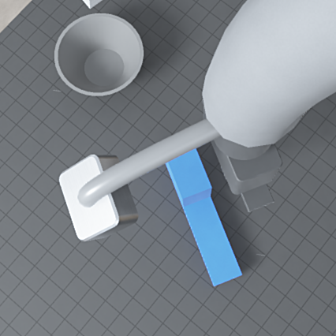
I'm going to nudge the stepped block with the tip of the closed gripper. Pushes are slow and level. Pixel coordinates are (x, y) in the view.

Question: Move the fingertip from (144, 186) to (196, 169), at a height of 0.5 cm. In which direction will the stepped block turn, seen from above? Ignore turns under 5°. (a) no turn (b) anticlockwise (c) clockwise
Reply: c

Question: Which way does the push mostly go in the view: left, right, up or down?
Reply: right
